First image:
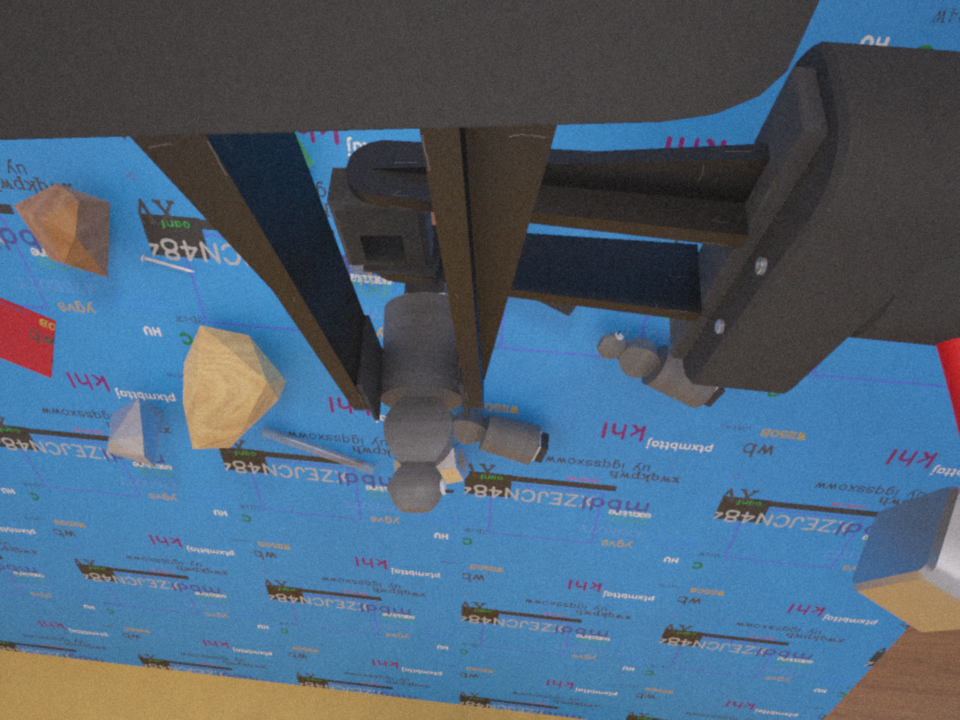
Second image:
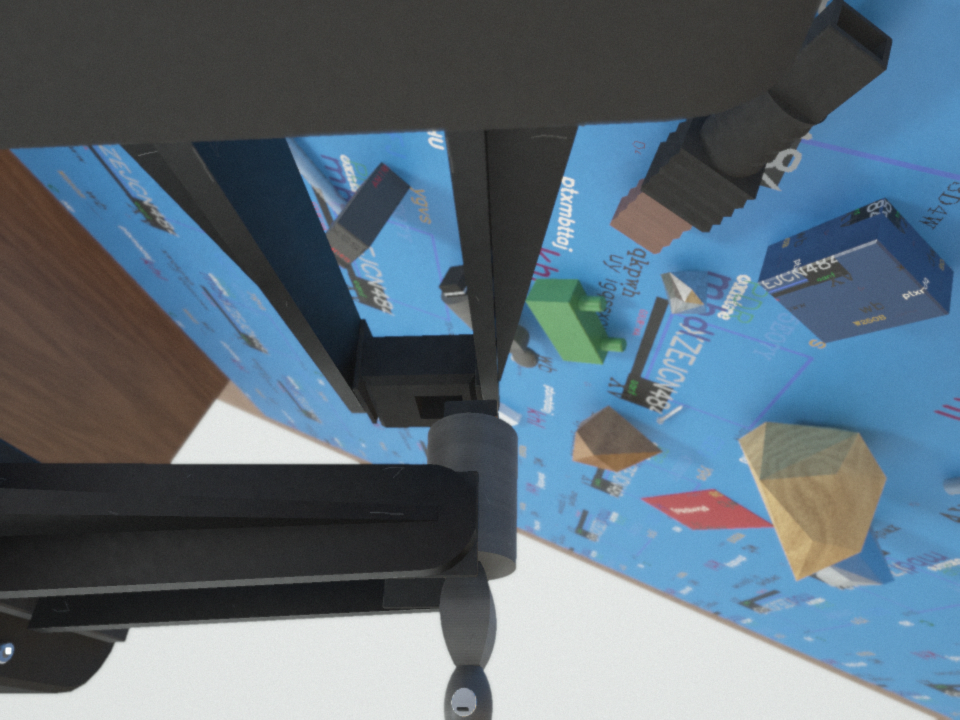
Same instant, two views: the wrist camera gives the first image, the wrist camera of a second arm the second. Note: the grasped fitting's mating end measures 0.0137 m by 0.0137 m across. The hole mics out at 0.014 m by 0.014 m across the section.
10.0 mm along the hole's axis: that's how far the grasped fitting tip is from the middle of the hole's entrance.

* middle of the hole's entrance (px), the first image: (383,248)
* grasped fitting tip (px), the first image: (427,291)
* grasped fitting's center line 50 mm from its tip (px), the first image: (420,427)
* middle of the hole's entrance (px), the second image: (440,407)
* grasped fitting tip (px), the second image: (473,412)
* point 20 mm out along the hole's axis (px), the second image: (437,469)
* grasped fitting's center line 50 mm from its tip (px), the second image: (470,609)
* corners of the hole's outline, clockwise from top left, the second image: (414,396), (462,395), (465,418), (420,419)
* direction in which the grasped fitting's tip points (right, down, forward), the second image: [0.00, -0.82, 0.57]
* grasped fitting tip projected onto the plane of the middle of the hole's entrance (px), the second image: (474,381)
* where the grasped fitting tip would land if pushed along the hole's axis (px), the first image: (429,268)
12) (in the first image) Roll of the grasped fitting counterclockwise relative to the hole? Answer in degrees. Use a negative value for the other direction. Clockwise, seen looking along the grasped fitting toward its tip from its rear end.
2
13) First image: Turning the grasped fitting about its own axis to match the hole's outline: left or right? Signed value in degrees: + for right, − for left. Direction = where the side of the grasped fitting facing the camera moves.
2
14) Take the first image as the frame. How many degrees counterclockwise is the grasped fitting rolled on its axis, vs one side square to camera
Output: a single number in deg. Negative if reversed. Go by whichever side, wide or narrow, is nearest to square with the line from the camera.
9
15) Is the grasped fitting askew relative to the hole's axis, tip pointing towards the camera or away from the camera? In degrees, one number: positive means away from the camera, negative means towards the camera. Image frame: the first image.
0
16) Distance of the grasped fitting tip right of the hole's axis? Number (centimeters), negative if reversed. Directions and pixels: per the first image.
1.61
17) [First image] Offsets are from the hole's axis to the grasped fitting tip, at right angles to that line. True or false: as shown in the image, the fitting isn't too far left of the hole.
True
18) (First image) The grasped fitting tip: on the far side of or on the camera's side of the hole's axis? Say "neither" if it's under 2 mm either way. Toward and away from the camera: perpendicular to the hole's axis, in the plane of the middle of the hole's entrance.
far side
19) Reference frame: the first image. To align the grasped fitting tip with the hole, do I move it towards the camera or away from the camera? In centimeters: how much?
towards, 0.85 cm
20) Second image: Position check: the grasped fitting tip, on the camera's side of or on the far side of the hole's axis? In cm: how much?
camera's side, 1.56 cm
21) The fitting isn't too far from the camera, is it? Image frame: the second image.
No, it isn't.
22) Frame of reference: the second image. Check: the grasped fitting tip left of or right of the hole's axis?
right
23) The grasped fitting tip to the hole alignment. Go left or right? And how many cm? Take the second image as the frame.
left, 0.94 cm
